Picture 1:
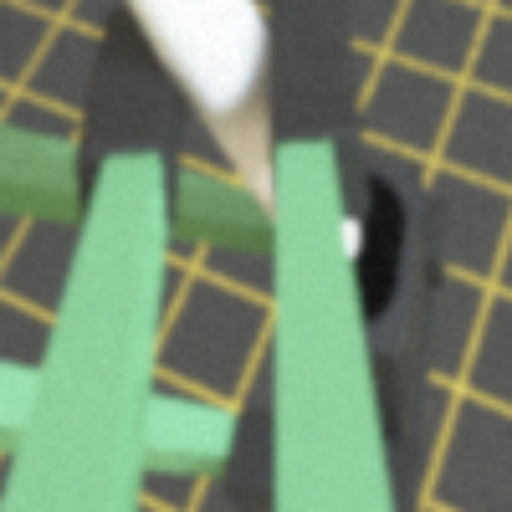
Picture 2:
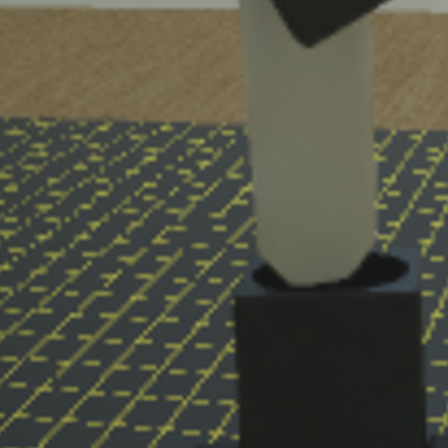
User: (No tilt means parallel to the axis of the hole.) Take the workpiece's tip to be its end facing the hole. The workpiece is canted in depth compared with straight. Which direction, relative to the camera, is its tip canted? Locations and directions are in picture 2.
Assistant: Away from the camera
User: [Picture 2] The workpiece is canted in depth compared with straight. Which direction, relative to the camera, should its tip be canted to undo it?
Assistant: Toward the camera
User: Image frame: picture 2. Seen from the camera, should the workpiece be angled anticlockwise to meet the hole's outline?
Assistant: No
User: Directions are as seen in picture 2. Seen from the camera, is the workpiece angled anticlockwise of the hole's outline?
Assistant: Yes
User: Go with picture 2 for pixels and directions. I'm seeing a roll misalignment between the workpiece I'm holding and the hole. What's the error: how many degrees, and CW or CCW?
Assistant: 14° CCW
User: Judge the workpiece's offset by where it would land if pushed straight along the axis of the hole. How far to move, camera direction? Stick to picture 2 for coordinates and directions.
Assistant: 1.9 mm away from the camera.
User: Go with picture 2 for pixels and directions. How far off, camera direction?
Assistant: 1.9 mm too close to the camera.
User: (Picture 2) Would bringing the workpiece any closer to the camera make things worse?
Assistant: Yes
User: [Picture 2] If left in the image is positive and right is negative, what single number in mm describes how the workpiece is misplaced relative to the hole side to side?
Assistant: +1.2 mm
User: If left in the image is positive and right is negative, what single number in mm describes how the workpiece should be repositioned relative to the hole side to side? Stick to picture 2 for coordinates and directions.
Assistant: -1.2 mm
